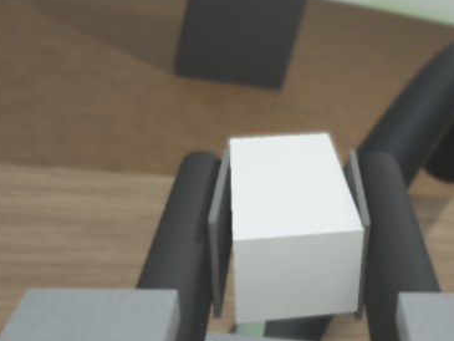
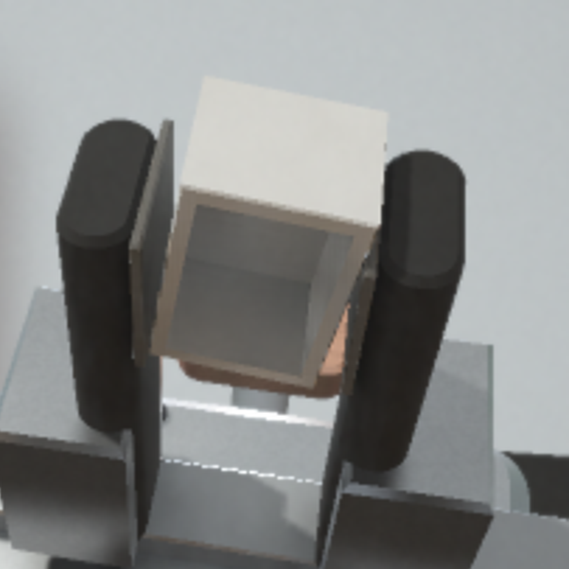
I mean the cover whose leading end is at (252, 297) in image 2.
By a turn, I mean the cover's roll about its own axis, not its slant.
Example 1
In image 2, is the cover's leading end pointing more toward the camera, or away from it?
toward
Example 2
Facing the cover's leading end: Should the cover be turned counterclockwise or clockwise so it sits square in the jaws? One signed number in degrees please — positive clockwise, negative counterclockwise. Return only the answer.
-7.6
